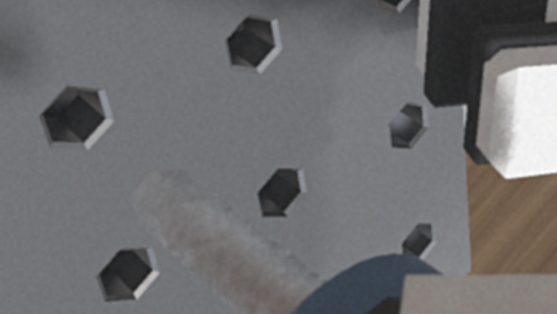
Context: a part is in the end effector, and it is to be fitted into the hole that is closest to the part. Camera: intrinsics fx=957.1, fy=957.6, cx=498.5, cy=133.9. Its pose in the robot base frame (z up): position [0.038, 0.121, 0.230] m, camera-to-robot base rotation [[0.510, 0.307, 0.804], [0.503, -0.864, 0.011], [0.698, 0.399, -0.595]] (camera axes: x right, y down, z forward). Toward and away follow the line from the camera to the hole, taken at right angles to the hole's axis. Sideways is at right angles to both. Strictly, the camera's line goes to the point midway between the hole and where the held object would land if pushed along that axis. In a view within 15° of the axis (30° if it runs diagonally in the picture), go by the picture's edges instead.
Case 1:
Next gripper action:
It's lined up and straight, so slide it straight in.
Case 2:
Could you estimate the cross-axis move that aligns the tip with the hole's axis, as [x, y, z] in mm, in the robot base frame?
[0.1, 0.2, 0.0]
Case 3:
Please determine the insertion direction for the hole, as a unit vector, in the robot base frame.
[0.00, 0.00, -1.00]
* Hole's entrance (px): [77, 118]
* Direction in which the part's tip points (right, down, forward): [-0.70, -0.36, 0.62]
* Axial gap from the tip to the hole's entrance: 24.2 mm
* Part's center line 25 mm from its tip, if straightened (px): [270, 294]
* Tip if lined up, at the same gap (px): [161, 193]
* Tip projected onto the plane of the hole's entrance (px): [75, 119]
